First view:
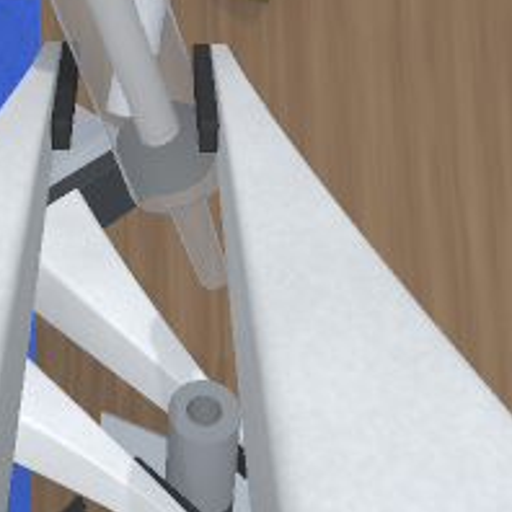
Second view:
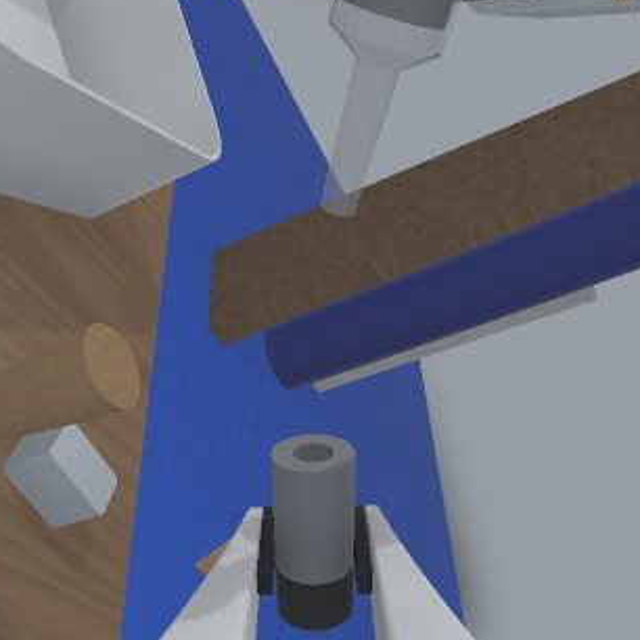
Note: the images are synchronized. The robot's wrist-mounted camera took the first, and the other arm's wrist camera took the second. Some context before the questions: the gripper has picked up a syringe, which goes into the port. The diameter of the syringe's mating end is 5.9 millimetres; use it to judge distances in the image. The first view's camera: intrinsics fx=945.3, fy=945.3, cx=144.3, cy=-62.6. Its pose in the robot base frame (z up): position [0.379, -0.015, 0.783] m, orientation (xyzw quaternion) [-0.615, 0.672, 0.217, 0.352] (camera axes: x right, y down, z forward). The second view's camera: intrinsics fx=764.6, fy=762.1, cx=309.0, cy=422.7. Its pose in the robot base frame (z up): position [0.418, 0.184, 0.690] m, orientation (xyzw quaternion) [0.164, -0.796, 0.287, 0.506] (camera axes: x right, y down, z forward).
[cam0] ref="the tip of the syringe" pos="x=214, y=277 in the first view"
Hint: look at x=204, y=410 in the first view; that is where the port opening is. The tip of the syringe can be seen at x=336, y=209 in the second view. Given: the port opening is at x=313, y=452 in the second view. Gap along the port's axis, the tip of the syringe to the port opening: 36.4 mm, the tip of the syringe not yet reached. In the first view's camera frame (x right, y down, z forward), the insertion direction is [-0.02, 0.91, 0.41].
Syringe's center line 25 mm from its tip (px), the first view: x=171, y=162
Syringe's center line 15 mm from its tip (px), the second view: x=368, y=99

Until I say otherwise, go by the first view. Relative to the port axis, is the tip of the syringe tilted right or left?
Right

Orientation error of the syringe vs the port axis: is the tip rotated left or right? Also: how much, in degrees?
17° right

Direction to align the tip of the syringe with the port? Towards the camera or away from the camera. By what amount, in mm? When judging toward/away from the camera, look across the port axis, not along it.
4.9 mm away

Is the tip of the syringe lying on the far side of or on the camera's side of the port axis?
Camera's side
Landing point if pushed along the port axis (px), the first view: x=204, y=434
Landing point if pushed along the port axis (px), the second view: x=336, y=443
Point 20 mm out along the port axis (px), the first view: x=209, y=328

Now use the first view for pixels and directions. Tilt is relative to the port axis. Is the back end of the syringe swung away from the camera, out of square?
No
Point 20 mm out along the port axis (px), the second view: x=311, y=329
